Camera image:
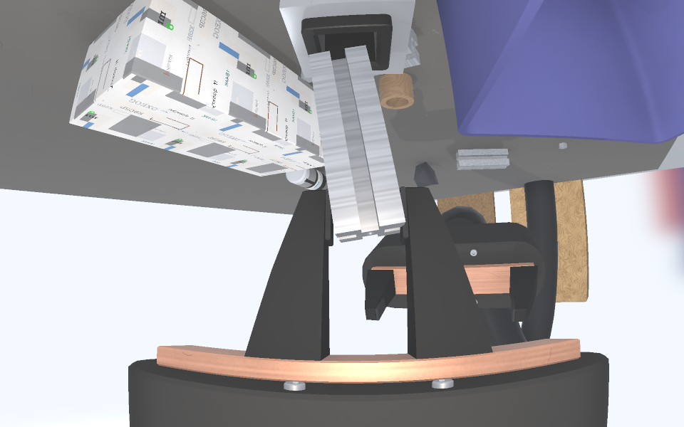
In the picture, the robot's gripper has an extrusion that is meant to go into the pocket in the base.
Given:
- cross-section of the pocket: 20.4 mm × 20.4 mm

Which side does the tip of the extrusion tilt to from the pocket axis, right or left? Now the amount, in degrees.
left, 8 degrees

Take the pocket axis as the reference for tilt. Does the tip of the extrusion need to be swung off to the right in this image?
Yes.

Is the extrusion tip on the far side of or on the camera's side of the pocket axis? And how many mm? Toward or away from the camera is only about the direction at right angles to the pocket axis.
far side, 2.7 mm

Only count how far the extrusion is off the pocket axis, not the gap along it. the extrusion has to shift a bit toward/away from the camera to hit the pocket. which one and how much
toward, 2.7 mm

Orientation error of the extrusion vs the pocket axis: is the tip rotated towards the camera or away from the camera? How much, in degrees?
away, 6 degrees

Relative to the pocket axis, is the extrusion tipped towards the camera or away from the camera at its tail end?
towards
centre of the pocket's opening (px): [348, 51]
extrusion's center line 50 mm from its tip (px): [363, 193]
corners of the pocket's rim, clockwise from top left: [317, 37], [377, 34], [376, 64], [324, 66]
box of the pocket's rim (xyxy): [317, 34, 377, 66]
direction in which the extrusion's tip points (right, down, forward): [-0.15, -0.96, 0.22]
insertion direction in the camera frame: [-0.02, -0.99, 0.12]
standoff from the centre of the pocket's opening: 5.0 mm
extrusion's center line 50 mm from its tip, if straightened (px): [342, 199]
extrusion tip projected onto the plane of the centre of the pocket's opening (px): [339, 55]
